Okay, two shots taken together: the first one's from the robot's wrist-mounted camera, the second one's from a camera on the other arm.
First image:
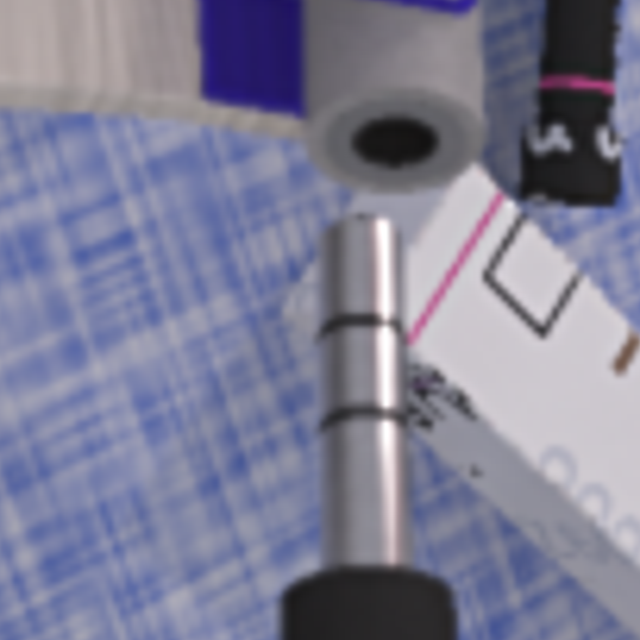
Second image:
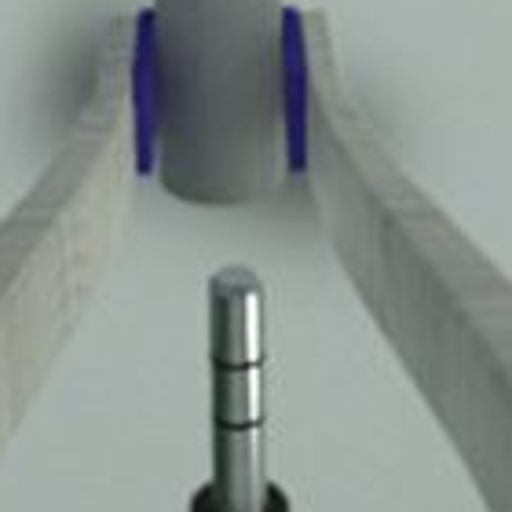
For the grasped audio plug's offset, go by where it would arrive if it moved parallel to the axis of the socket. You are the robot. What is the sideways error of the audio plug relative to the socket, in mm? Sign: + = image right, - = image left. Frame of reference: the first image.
-2.9 mm
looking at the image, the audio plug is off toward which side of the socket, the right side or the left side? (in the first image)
the left side
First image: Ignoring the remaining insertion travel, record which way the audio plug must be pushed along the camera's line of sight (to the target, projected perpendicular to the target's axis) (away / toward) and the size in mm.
Away, 2.8 mm
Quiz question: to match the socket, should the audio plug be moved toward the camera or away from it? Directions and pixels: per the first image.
Away from it
